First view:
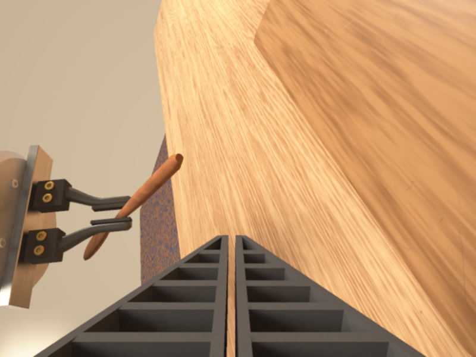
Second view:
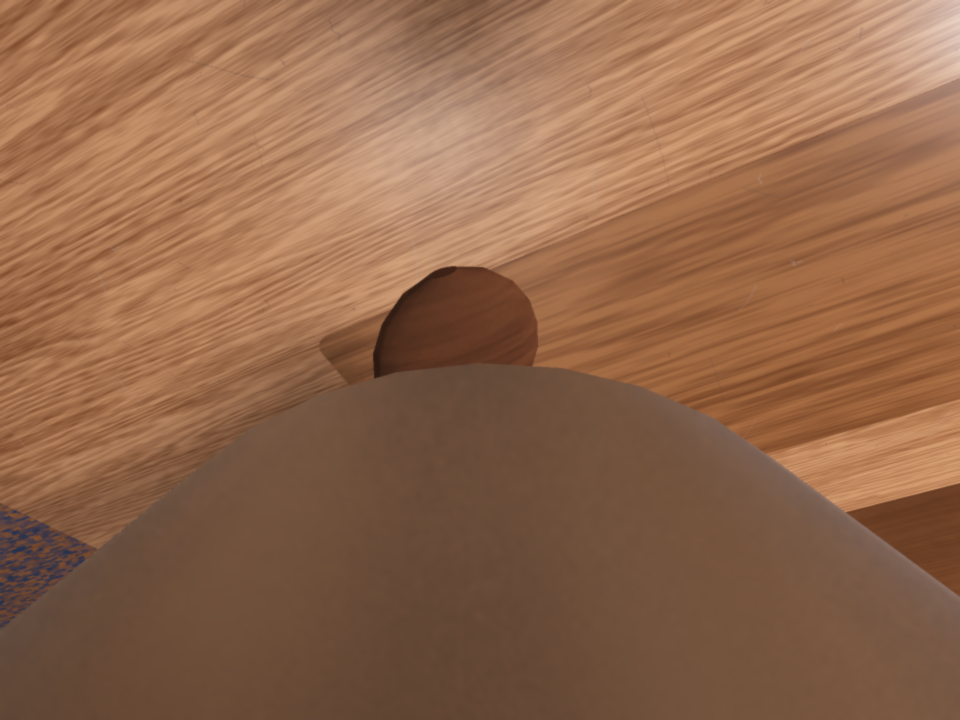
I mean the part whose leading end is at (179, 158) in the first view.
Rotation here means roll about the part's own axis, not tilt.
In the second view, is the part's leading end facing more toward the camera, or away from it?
Away
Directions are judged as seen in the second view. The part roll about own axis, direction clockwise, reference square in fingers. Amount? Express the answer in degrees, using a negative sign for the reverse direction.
-20
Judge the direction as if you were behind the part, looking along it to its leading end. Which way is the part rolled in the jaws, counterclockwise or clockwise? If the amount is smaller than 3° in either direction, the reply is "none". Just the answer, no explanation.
Counterclockwise
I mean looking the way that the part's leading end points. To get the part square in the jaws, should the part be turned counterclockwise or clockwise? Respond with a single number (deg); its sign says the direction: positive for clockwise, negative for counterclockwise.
20
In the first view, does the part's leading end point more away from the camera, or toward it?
Toward
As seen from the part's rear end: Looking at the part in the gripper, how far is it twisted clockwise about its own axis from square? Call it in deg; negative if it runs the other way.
-20
